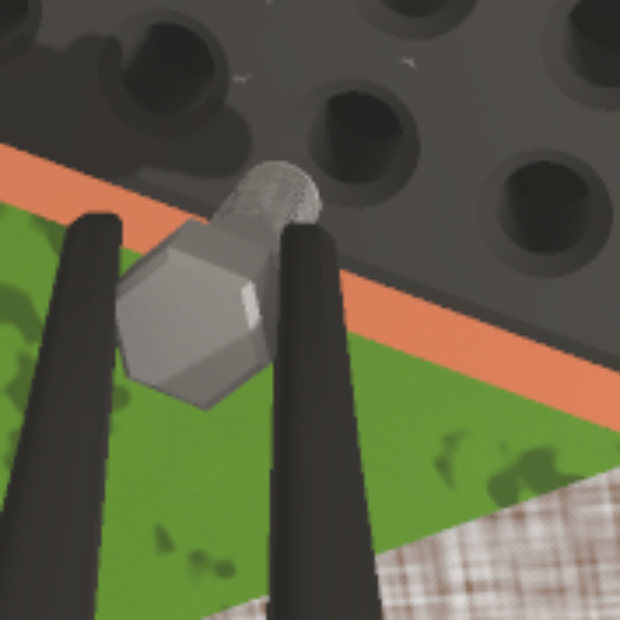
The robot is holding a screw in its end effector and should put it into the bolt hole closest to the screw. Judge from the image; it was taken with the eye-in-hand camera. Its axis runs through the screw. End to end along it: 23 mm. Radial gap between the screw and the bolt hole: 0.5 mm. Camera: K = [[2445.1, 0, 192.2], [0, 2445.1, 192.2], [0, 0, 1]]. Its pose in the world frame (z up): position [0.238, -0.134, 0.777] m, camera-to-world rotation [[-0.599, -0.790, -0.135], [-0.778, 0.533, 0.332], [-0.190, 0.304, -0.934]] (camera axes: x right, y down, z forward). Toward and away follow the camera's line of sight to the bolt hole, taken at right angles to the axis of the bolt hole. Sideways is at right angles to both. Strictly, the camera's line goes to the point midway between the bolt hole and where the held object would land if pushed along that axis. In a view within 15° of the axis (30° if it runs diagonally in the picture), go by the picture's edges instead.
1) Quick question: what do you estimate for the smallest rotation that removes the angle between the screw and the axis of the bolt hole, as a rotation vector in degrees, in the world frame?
[6, -1, 0]

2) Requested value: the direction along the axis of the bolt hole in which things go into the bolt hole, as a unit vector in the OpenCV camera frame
[0.19, -0.30, 0.93]

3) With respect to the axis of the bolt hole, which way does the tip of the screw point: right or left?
Right

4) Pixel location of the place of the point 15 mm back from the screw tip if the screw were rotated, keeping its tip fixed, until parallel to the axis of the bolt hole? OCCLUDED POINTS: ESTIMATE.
[242, 273]

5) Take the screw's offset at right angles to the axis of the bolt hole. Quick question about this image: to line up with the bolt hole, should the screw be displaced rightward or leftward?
It should be displaced rightward.

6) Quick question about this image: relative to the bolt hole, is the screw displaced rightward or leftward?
It's displaced leftward.

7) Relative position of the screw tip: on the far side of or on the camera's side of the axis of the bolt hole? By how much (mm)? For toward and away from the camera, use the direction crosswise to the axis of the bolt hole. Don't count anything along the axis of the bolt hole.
3.1 mm to the far side

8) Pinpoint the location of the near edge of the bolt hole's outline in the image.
[372, 101]

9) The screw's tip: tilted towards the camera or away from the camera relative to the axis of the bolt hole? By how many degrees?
4° towards

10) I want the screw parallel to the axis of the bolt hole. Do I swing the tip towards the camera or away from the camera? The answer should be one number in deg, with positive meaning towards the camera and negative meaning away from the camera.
-4

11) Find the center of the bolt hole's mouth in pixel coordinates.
[352, 143]

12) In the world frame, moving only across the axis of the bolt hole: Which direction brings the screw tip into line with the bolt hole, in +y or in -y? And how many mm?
4.1 mm -y

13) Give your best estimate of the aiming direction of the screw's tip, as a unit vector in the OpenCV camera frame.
[0.28, -0.34, 0.90]

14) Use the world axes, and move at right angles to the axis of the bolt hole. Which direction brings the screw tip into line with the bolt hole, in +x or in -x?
-x

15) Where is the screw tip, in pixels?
[279, 199]

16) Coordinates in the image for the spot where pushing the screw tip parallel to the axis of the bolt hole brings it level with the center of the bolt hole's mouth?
[298, 163]

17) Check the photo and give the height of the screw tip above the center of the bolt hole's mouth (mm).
8.5

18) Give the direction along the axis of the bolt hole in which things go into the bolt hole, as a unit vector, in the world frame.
[0.00, 0.00, -1.00]
